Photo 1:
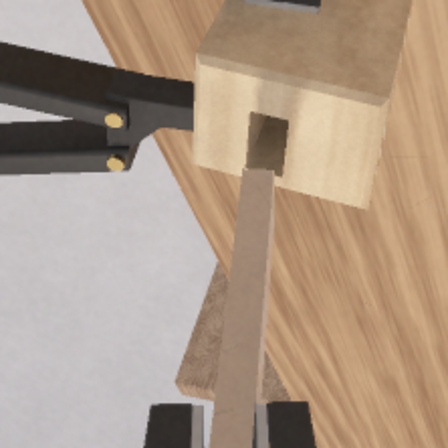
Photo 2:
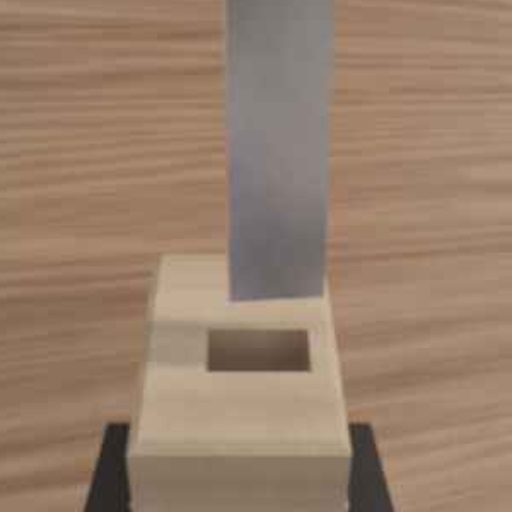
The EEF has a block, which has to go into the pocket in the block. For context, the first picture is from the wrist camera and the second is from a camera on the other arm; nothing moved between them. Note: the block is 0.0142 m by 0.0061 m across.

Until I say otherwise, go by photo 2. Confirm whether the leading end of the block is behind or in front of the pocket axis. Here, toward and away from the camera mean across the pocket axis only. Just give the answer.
behind
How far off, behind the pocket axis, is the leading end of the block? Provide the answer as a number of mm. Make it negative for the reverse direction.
1.8
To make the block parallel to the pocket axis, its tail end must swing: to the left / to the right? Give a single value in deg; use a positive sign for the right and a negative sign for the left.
1
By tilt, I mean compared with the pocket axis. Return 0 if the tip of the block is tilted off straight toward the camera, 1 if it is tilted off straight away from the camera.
0
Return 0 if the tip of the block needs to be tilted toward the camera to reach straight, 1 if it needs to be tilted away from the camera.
1
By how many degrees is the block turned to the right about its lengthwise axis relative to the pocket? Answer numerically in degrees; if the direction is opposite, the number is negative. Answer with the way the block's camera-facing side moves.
5
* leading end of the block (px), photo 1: (258, 194)
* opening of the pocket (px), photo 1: (266, 144)
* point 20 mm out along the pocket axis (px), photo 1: (238, 216)
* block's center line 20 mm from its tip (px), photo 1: (250, 278)
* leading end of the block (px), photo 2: (274, 289)
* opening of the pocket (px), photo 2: (258, 349)
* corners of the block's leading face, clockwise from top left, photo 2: (226, 280), (316, 275), (324, 298), (229, 303)
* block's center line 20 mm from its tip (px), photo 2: (275, 168)
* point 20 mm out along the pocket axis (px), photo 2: (260, 254)
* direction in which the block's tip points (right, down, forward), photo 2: [0.01, 0.96, 0.29]
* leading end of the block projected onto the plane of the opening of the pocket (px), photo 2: (272, 341)
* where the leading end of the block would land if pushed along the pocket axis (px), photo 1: (273, 155)
